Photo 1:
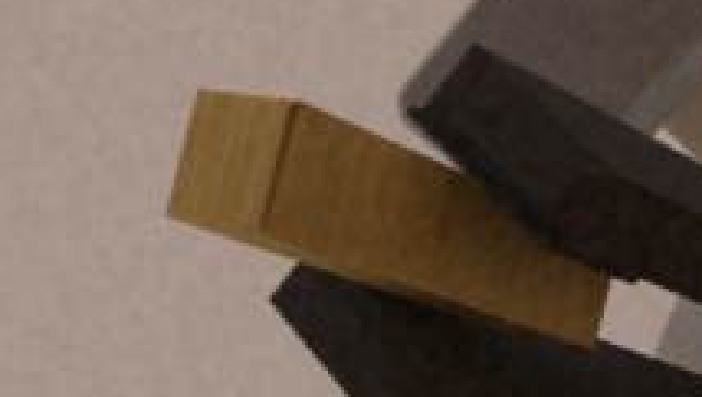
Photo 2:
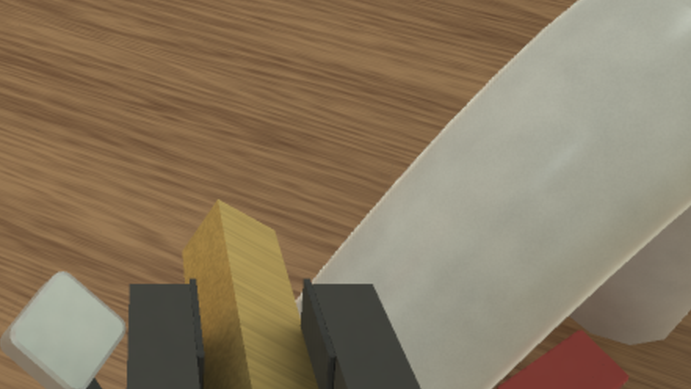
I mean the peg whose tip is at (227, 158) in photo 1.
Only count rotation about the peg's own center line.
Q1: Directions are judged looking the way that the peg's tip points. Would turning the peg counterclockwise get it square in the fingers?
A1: yes

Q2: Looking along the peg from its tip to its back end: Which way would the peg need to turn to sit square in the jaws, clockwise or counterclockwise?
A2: clockwise

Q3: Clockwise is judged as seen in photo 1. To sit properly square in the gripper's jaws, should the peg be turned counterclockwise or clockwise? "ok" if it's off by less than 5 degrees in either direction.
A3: clockwise

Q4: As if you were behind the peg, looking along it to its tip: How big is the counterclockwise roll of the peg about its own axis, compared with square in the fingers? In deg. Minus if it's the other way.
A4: -30.8
